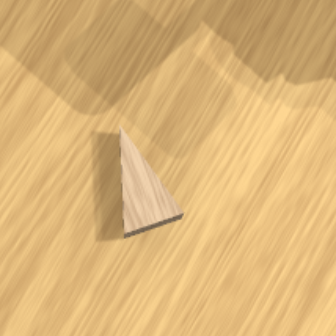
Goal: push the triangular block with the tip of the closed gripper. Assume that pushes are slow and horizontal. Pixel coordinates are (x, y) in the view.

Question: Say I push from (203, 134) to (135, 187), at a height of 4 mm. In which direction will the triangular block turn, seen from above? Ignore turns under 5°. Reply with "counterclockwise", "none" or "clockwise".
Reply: counterclockwise
